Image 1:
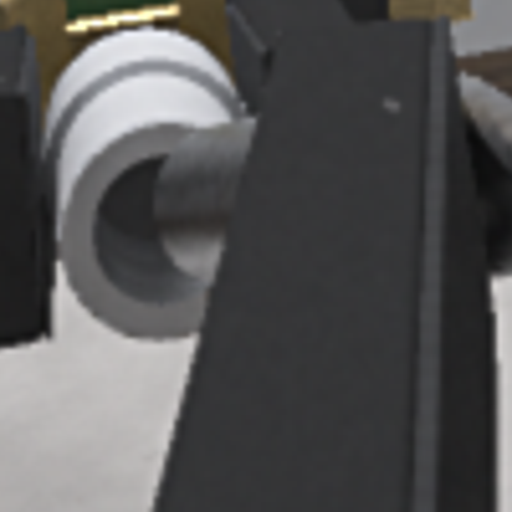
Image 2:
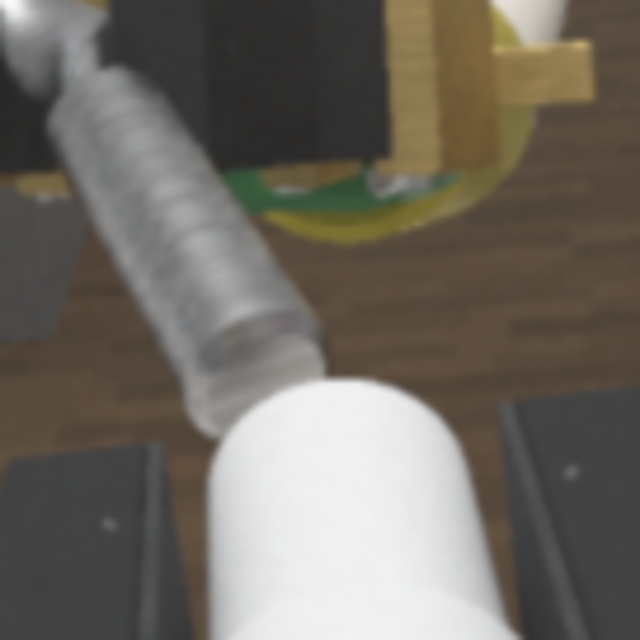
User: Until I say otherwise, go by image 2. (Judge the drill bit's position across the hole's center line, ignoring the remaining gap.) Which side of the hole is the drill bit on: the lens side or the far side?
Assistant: the lens side
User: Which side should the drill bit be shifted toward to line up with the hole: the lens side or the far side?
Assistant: the far side
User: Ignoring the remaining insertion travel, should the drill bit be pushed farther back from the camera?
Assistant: Yes.
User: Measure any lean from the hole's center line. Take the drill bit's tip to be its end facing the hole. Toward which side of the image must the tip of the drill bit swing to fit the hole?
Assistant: Left
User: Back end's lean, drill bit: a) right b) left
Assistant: b
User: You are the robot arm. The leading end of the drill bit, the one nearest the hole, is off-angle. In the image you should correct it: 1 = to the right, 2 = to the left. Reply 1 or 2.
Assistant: 2
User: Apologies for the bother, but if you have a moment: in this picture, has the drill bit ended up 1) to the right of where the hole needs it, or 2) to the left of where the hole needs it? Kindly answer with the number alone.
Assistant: 2
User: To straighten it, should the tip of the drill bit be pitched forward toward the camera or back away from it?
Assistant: The tip should be pitched forward toward the camera.
